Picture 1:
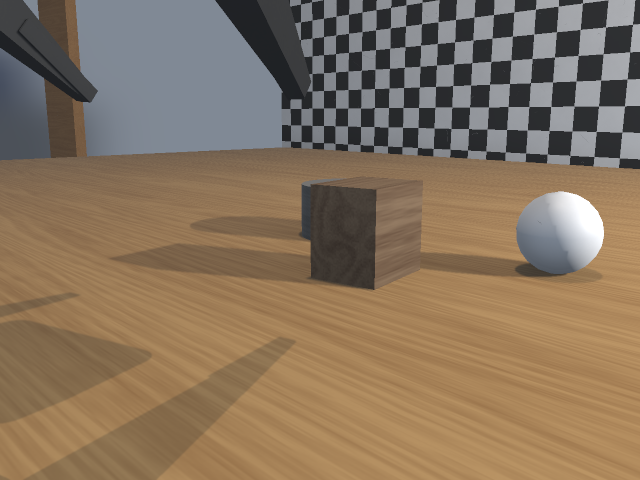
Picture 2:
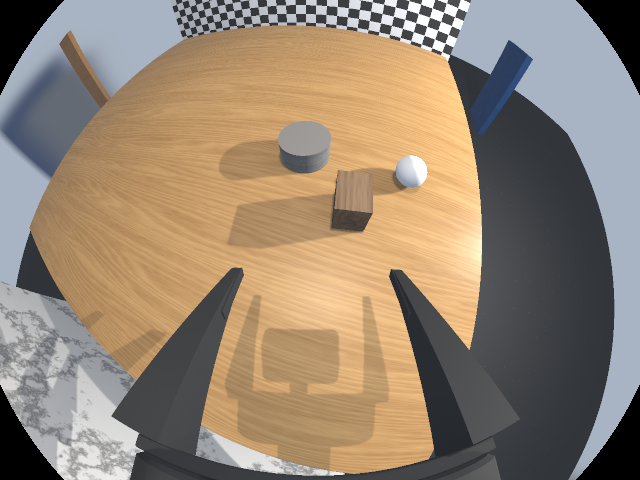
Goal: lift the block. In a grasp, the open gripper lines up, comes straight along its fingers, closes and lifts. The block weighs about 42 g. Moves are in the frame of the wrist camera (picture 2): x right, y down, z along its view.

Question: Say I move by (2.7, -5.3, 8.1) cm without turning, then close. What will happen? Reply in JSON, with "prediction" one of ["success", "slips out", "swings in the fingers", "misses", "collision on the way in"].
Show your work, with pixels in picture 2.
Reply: Open fingertips: (297, 207) and (389, 209)
Their height above the table: 2.6 cm
Way in: clear.
The fingers overlap it by 2.2 cm from their tips.
Width at the pads: 3.7 cm
Once gripped, the pads press on it about 5° from head-on.
Weight: about 42 g
Center of mass: (351, 202)
The pads can hold that.
Answer: {"prediction": "success"}

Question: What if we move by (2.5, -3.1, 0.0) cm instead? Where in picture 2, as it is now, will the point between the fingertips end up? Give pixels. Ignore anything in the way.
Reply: (355, 223)

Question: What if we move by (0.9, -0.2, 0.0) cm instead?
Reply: (330, 269)

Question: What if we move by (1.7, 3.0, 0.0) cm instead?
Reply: (342, 318)

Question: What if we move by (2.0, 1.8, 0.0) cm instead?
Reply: (347, 300)

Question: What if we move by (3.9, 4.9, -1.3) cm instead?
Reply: (379, 351)

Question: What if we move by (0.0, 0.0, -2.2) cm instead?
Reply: (315, 279)

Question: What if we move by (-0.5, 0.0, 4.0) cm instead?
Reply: (311, 265)

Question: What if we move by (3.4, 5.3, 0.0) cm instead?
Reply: (367, 347)
